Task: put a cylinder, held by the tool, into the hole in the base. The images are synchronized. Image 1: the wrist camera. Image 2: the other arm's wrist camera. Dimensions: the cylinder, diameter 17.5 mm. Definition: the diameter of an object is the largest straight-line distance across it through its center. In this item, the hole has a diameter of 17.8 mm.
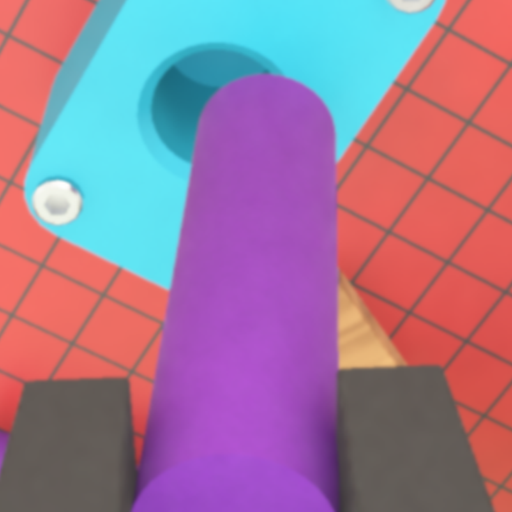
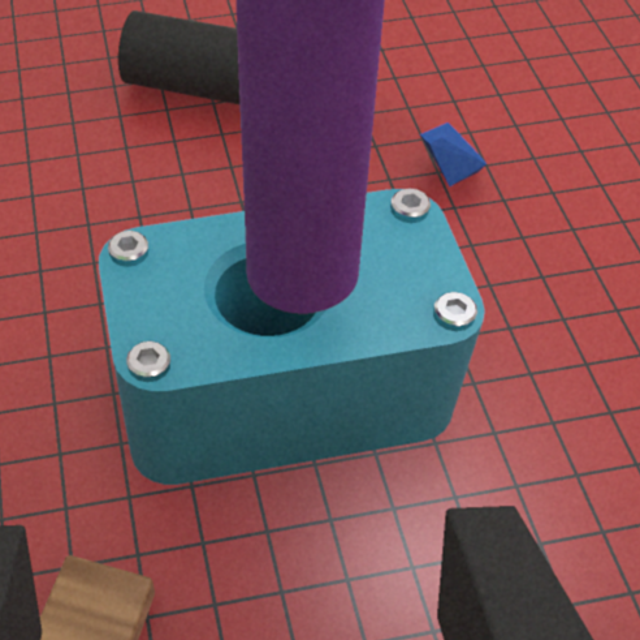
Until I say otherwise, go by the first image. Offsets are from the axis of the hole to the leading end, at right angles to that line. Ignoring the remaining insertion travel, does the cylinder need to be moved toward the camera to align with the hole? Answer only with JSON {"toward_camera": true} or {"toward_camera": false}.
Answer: {"toward_camera": false}
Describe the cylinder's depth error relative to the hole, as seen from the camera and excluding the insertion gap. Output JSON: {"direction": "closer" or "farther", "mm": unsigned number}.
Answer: {"direction": "closer", "mm": 1.4}
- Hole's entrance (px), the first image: (217, 116)
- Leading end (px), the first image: (266, 137)
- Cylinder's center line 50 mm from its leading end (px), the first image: (247, 373)
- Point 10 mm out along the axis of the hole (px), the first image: (215, 151)
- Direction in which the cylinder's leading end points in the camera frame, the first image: [0.07, -0.47, 0.88]
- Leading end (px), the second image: (302, 270)
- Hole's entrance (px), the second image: (267, 287)
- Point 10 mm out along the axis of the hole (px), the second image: (269, 246)
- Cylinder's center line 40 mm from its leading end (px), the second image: (308, 47)
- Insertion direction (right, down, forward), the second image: [0.02, 0.58, 0.82]
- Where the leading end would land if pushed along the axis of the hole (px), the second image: (300, 305)
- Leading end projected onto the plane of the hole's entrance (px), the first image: (266, 107)
